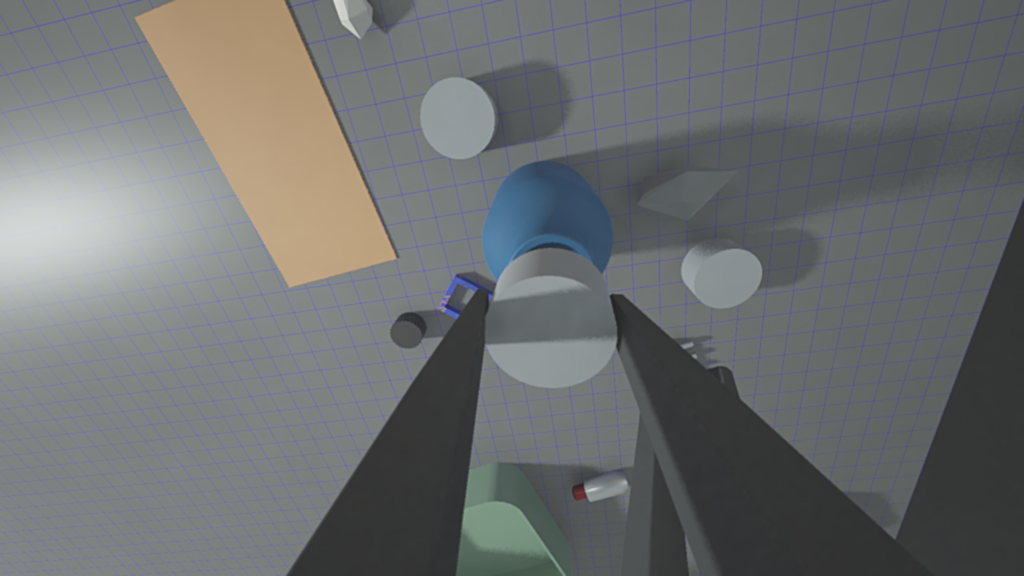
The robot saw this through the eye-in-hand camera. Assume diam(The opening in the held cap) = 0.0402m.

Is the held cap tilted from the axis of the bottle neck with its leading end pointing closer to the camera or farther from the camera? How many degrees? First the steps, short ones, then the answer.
Leading end at x=550, y=301
20 mm back along its center line: x=549, y=329
If it were straight, that would be at x=553, y=328
The difference has a component of 1.0 px farther from the camera
At about 2.57 px/mm, that's 1.0 / 2.57 = 0.4 mm
Its tail end leans asin(0.4 / 20) = 1° that way, so its leading end points closer to the camera
=> 1° closer
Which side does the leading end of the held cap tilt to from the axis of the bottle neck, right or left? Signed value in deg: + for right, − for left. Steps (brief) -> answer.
Leading end at x=550, y=301
20 mm back along its center line: x=549, y=329
If it were straight, that would be at x=553, y=328
The difference has a component of 4.4 px left
At about 2.99 px/mm, that's 4.4 / 2.99 = 1.5 mm
Its tail end leans asin(1.5 / 20) = 4° that way, so its leading end points right
=> +4
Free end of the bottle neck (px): x=551, y=277
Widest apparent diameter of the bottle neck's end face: 86 px
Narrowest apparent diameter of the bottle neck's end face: 78 px
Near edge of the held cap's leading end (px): x=544, y=248
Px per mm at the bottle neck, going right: 2.3
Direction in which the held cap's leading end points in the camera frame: [0.11, -0.44, 0.89]
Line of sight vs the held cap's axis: 28°
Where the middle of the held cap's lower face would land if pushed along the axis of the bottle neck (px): x=548, y=277
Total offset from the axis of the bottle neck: 1.3 mm
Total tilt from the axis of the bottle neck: 4°
